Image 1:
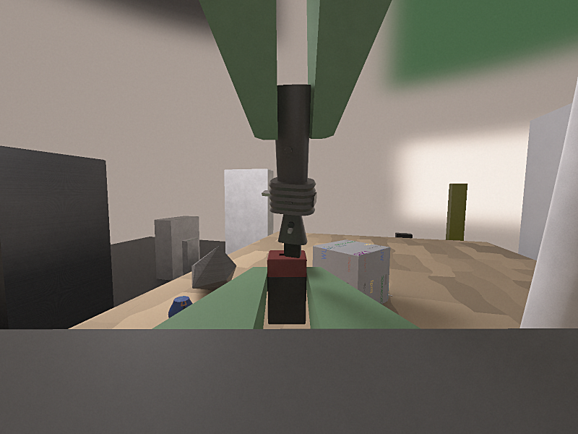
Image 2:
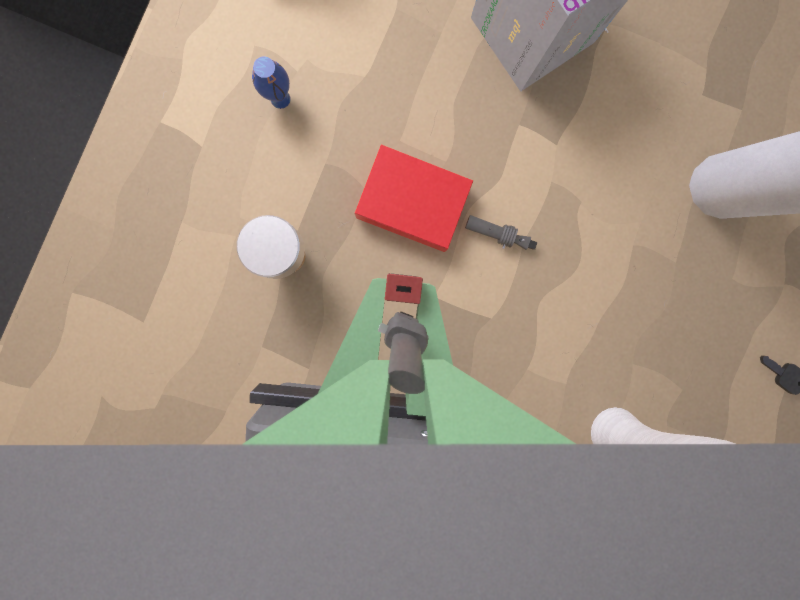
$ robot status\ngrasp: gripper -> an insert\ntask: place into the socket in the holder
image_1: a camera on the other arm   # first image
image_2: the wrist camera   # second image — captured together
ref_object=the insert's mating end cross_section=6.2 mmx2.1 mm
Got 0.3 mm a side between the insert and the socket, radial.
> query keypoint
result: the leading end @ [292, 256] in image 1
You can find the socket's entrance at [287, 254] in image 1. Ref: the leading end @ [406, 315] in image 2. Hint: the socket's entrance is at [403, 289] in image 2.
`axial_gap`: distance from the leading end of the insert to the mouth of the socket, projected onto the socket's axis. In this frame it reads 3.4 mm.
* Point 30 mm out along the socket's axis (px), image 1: [287, 183]
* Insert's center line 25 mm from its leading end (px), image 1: [292, 192]
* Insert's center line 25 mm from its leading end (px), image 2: [406, 337]
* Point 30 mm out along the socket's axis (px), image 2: [406, 293]
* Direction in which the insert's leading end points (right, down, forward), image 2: [0.01, -0.28, 0.96]
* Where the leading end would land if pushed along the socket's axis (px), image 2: [405, 314]
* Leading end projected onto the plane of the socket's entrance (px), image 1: [292, 264]
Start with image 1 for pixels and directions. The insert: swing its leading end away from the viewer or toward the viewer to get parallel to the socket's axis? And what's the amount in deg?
12° toward
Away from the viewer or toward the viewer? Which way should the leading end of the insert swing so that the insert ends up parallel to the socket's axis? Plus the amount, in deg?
12° toward
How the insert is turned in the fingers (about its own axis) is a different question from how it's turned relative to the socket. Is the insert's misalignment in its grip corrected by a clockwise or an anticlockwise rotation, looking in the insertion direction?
Anticlockwise
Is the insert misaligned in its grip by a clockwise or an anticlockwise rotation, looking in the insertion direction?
Clockwise
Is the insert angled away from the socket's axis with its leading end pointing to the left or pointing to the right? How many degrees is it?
1° right
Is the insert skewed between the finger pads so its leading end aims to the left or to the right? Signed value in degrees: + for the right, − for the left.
0
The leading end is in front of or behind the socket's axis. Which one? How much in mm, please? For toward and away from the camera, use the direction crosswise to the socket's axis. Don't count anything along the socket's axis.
11.2 mm in front
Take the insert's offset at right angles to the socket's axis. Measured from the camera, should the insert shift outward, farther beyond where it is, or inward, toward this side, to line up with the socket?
Outward
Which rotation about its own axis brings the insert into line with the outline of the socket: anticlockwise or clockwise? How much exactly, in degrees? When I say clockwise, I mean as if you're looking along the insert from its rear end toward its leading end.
15° anticlockwise
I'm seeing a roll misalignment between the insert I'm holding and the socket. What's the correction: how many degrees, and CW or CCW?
15° CCW
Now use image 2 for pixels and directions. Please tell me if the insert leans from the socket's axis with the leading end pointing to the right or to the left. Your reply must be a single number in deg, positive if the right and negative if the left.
2
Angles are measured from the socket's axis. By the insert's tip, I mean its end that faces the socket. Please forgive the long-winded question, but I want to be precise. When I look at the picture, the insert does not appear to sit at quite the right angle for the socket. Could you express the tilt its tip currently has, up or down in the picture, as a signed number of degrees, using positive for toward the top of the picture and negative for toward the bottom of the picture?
+12°
